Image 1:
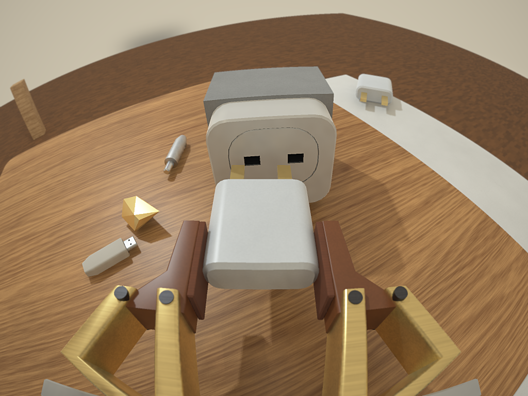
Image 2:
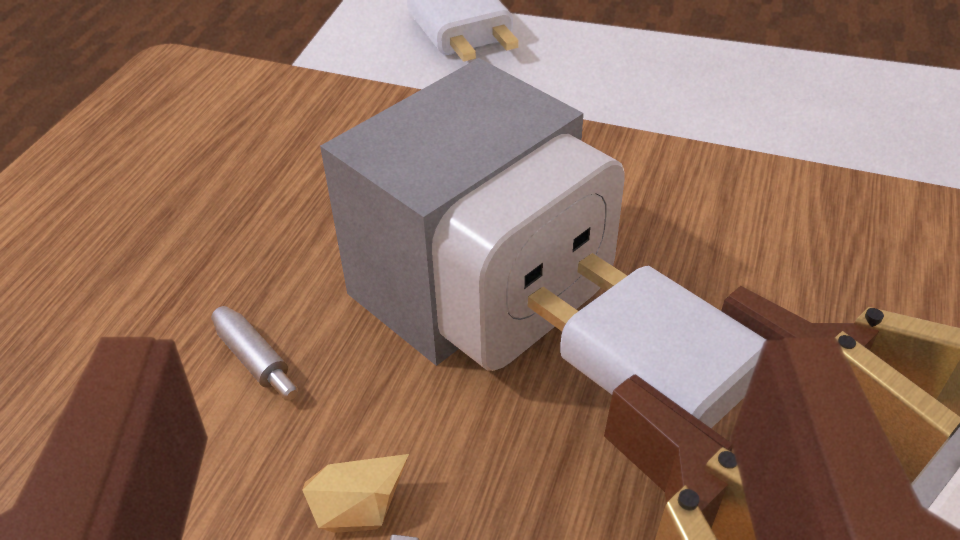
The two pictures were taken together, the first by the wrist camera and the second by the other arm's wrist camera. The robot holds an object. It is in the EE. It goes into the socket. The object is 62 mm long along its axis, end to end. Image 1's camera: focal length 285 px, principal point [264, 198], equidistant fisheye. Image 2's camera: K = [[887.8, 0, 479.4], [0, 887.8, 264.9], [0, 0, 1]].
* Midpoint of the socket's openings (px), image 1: [273, 159]
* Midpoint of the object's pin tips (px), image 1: [261, 167]
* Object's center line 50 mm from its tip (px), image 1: [260, 252]
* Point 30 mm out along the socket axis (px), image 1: [277, 201]
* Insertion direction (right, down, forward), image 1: [-0.02, -0.69, 0.72]
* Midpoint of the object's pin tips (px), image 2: [559, 278]
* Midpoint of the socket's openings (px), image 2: [558, 257]
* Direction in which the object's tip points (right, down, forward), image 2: [-0.69, -0.50, 0.52]
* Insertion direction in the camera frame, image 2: [-0.70, -0.49, 0.51]
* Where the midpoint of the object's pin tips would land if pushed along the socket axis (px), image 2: [543, 267]
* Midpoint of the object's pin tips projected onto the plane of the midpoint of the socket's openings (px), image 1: [260, 159]

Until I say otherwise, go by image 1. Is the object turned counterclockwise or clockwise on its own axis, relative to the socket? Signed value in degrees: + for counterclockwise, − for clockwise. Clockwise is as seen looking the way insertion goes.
-3.8

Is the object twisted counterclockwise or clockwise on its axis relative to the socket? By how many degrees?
Clockwise, 3.8°

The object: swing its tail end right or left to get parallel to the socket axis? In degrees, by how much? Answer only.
Right, 0.9°
